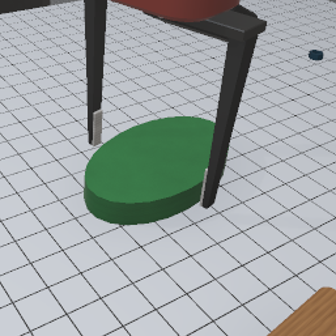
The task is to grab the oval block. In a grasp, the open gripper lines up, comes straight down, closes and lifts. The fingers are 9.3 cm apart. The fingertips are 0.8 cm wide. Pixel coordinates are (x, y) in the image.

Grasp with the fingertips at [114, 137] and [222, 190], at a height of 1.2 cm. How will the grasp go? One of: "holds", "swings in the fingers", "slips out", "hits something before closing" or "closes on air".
holds
